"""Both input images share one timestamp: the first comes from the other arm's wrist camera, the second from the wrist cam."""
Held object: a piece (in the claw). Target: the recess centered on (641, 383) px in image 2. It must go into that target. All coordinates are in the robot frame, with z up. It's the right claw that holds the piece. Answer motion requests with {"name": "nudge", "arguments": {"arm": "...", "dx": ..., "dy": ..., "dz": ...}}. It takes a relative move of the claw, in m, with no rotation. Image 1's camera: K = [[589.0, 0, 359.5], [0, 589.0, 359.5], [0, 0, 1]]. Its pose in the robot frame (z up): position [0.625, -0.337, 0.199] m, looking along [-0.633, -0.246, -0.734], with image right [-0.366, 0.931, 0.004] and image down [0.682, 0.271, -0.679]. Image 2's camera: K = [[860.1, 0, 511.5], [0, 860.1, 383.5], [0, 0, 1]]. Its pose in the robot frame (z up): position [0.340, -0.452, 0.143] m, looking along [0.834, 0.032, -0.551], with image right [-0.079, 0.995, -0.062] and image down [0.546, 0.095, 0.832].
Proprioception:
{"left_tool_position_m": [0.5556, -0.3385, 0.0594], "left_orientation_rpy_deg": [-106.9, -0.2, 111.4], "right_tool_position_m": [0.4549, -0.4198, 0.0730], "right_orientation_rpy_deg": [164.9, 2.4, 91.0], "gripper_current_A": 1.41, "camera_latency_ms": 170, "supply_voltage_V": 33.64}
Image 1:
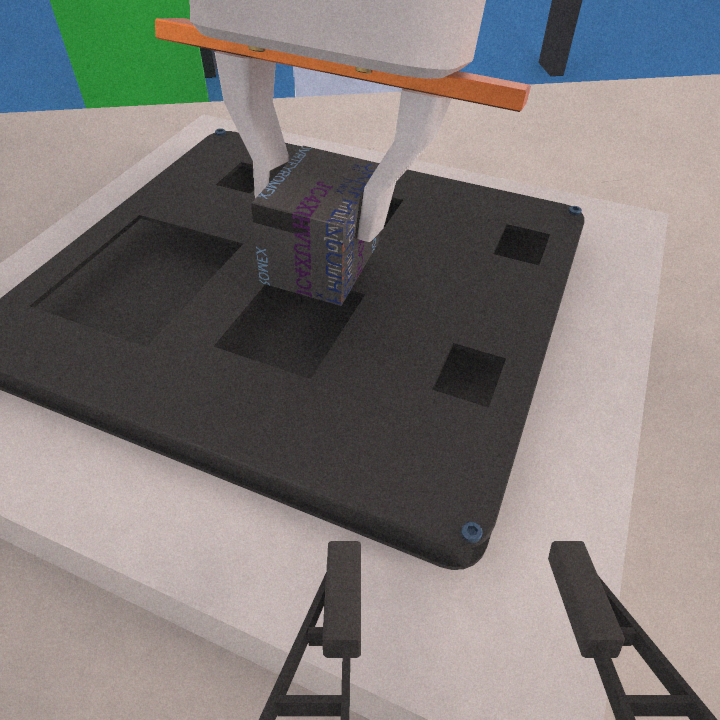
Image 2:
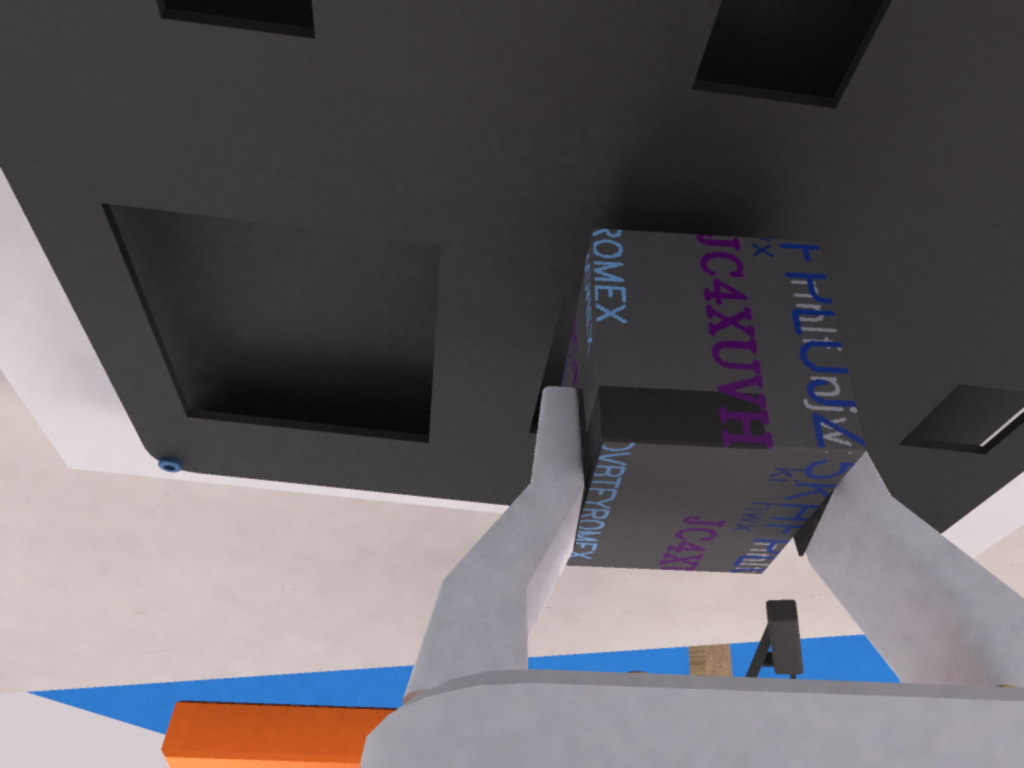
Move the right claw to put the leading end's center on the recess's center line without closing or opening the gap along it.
{"name": "nudge", "arguments": {"arm": "right", "dx": 0.0289, "dy": 0.0004, "dz": 0.0000}}
